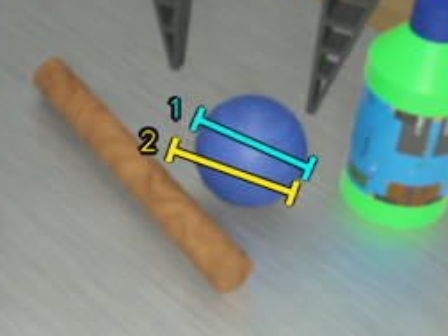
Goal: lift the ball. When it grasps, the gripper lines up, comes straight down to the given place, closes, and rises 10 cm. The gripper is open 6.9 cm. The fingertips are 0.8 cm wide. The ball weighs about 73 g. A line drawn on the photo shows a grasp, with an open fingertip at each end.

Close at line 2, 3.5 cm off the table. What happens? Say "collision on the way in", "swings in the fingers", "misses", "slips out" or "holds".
slips out
